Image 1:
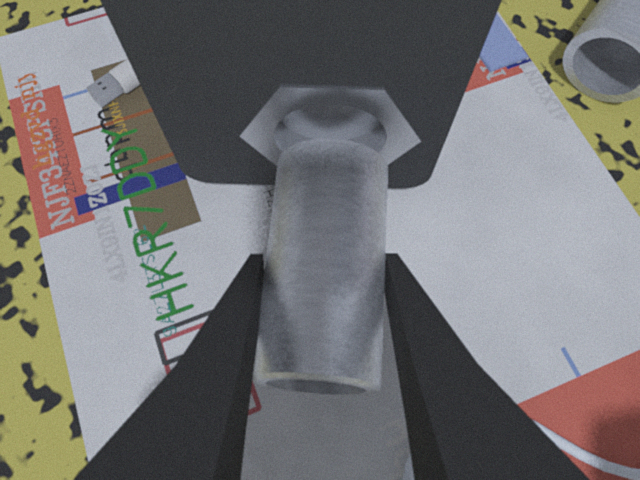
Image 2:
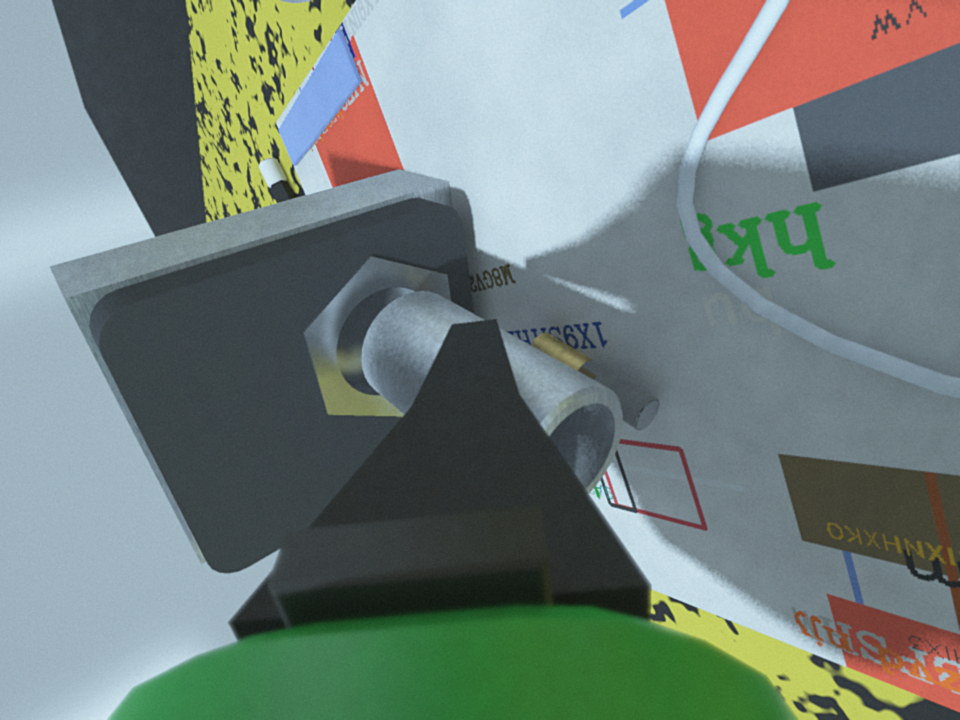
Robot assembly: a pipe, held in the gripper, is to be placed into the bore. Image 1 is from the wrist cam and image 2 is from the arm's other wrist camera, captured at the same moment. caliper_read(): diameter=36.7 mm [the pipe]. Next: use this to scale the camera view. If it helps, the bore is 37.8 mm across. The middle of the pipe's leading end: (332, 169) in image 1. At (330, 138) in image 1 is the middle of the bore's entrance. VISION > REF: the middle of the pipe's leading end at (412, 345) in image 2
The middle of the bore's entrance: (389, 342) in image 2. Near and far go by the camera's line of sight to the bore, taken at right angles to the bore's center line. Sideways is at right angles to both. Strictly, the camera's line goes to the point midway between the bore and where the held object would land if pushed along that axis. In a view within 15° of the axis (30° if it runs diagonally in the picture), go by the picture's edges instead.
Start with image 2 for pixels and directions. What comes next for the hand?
Move the pipe 3 mm down in the image and 1 mm towards the camera. Then push it straight in.
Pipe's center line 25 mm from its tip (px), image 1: (327, 238)
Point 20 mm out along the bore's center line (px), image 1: (328, 192)
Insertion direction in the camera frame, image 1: [0.03, -0.93, 0.38]
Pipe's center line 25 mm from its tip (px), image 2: (459, 378)
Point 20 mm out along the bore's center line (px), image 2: (422, 364)
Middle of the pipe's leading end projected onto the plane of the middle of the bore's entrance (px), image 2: (396, 336)
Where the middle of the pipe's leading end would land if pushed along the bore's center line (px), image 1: (333, 144)
